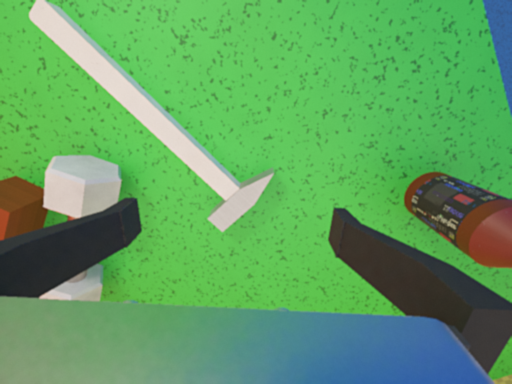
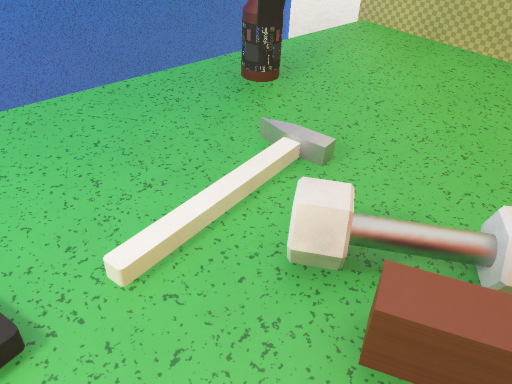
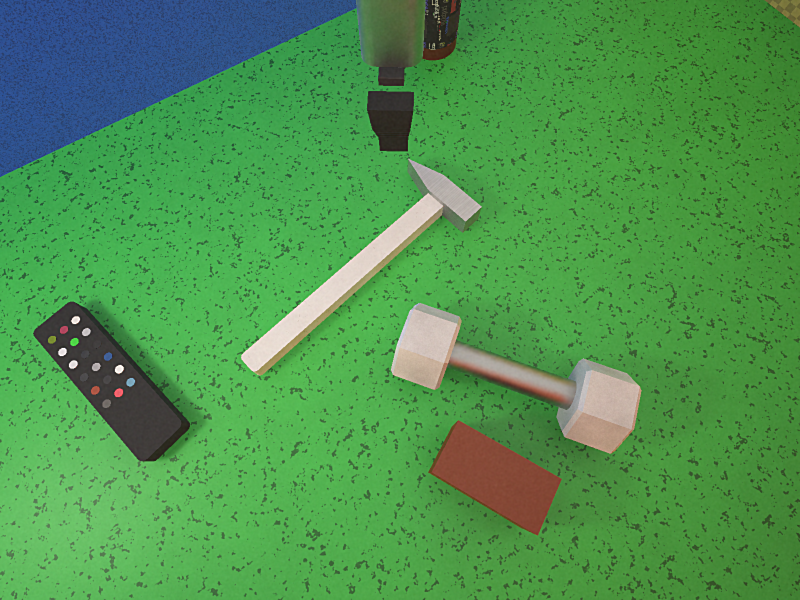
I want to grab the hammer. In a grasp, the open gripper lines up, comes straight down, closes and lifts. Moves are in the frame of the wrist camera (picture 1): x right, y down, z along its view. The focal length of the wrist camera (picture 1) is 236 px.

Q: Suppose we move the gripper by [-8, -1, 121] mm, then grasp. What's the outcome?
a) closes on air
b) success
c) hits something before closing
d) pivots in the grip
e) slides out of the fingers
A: a
